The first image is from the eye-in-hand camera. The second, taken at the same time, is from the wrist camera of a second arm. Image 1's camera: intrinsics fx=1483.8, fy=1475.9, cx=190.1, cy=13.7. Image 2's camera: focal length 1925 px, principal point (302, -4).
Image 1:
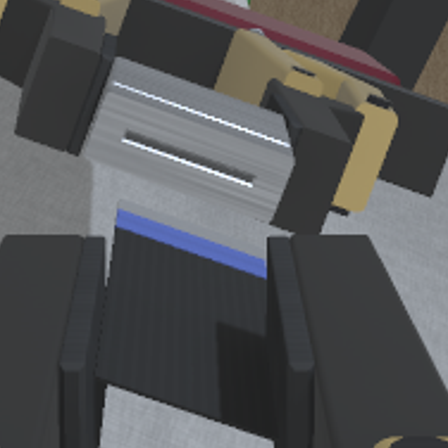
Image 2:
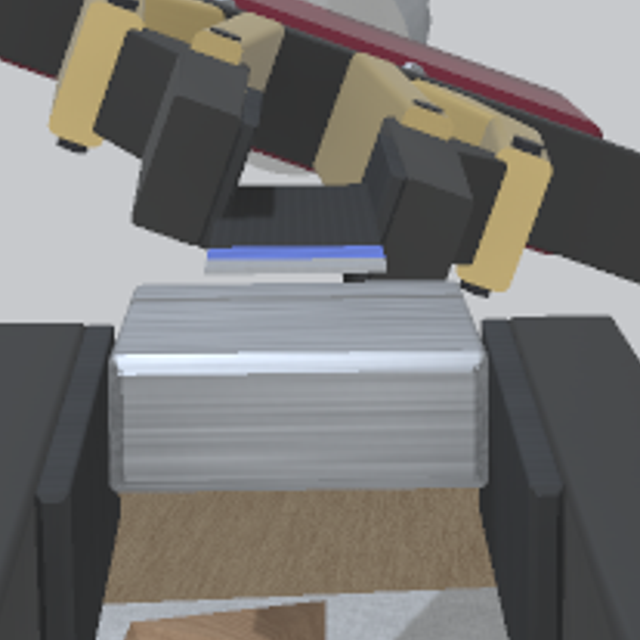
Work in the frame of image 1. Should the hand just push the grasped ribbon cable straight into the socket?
Yes. It's lined up and straight, so slide it straight in.
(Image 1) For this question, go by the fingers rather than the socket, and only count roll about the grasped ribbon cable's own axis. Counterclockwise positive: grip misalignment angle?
-20°
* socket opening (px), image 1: (189, 158)
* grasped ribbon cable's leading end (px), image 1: (191, 225)
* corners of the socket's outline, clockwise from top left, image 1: (126, 131), (254, 176), (251, 184), (123, 139)
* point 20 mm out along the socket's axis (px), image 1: (189, 203)
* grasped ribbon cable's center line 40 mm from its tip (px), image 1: (192, 367)
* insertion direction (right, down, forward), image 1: [0.00, -0.18, 0.98]
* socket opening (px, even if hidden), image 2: (297, 342)
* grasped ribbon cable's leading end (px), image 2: (295, 270)
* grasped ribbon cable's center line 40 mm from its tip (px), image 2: (294, 199)
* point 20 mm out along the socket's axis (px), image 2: (297, 289)
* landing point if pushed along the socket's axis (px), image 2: (296, 342)
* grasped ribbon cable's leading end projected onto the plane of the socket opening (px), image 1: (190, 158)
